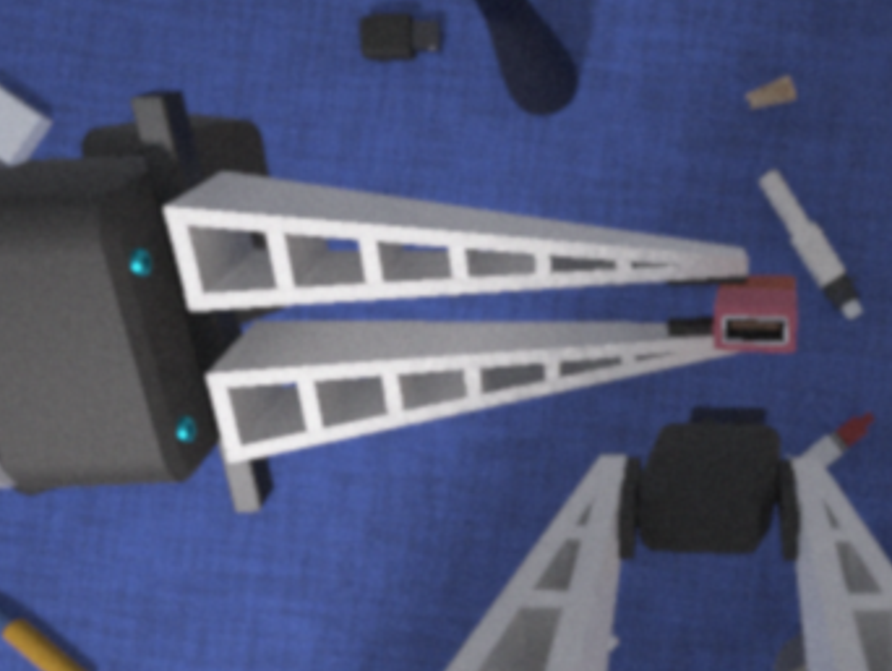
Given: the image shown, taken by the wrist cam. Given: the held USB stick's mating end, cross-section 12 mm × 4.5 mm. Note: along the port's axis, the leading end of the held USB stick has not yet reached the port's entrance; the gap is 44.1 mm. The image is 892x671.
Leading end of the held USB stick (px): (729, 418)
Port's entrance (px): (754, 330)
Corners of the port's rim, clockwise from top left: (724, 318), (786, 319), (785, 342), (724, 340)
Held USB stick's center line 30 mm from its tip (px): (702, 510)
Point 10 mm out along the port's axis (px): (753, 348)
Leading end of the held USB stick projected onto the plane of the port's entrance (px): (739, 326)

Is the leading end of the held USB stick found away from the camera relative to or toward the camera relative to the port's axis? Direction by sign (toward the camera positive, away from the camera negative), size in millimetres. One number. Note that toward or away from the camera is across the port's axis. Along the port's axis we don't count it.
0

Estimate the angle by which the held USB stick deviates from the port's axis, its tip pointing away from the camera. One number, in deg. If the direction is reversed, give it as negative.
0

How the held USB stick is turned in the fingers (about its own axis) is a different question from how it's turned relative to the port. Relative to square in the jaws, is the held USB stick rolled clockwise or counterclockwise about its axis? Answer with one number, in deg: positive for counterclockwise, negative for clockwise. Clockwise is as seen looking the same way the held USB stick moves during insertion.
4

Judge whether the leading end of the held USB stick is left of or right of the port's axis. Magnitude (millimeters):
Left, 3 mm

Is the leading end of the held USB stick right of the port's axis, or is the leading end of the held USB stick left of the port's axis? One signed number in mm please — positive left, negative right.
3

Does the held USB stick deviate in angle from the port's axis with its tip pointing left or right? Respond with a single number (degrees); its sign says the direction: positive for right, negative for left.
5

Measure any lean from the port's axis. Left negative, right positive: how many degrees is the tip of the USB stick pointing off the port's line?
5°
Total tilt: 5 degrees
